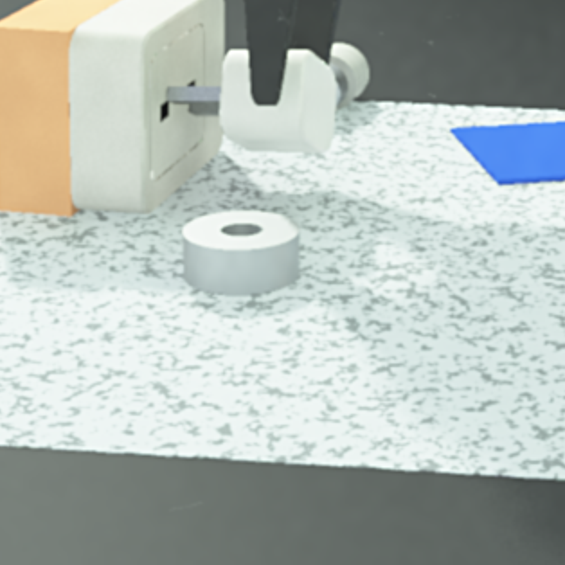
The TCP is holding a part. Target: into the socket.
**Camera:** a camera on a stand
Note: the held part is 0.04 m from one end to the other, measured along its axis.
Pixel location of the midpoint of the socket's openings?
(178, 100)

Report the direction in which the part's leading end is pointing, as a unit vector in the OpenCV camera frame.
[-1.00, 0.00, 0.09]

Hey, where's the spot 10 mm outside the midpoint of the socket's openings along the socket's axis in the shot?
(212, 102)

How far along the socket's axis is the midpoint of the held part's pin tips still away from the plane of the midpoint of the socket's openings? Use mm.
0.7 mm

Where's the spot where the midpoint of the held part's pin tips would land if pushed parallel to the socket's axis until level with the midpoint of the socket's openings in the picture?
(178, 101)

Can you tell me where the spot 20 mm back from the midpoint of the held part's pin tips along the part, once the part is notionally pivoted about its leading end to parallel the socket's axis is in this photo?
(249, 106)

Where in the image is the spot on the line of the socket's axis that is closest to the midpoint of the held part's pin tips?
(180, 100)

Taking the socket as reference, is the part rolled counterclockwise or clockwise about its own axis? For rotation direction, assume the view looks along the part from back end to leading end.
Clockwise

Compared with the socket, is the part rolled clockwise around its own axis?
Yes

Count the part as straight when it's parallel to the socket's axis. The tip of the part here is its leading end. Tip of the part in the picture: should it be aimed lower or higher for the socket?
higher

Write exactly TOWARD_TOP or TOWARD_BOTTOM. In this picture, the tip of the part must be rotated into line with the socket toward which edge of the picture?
TOWARD_TOP

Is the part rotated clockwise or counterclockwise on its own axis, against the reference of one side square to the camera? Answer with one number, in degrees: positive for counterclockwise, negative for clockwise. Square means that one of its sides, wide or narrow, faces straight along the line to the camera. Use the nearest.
-9

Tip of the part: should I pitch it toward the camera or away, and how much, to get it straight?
Away, 2°

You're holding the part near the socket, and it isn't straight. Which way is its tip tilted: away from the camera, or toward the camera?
toward
